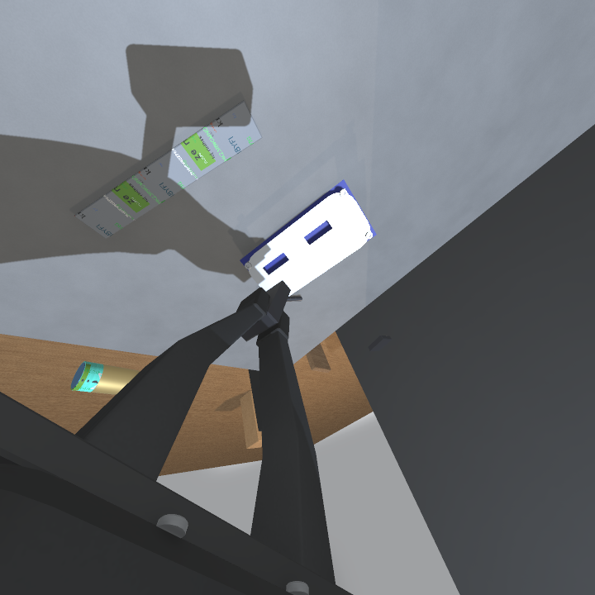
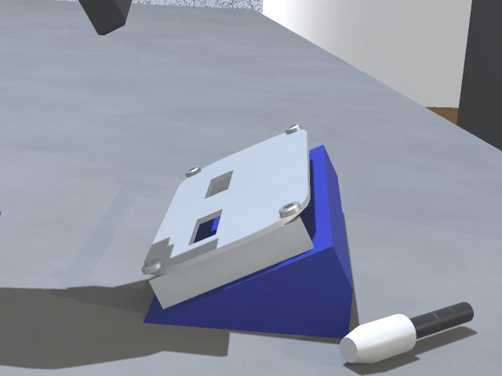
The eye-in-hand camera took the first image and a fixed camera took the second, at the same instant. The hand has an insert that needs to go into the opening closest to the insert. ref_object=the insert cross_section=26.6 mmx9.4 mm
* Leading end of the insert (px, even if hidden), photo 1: [273, 293]
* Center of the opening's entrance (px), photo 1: [275, 264]
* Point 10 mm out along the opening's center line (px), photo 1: [274, 267]
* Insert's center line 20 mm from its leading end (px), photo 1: [266, 307]
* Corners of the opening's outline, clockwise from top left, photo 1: [262, 267], [283, 252], [289, 260], [268, 275]
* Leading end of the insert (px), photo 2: [117, 20]
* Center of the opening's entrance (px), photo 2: [206, 226]
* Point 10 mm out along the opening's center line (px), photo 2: [192, 199]
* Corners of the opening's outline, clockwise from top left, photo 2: [197, 219], [222, 208], [215, 234], [188, 245]
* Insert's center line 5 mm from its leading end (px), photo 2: [109, 6]
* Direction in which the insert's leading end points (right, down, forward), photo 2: [0.44, 0.81, 0.39]
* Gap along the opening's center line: 71.4 mm
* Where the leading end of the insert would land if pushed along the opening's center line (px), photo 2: [214, 220]
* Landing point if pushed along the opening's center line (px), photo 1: [279, 264]
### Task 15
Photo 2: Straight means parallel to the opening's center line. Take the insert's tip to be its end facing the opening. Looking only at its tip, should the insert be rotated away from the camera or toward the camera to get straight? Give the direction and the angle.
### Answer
Toward the camera, 9°
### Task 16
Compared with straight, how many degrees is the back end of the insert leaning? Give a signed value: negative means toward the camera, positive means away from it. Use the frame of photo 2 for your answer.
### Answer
-9°
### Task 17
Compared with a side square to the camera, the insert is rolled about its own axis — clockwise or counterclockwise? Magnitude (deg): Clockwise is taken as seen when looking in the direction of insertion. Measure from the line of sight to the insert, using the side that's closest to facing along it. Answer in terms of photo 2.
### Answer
11° clockwise
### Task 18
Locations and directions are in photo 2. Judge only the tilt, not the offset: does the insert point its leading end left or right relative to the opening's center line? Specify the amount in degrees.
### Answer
4° right
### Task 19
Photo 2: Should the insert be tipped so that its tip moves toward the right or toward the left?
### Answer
Its tip should move toward the left.
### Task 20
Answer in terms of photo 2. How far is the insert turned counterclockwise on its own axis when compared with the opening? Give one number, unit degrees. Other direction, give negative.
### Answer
2
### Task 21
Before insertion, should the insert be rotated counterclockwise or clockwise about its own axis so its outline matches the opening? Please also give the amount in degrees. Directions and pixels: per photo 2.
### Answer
2° clockwise
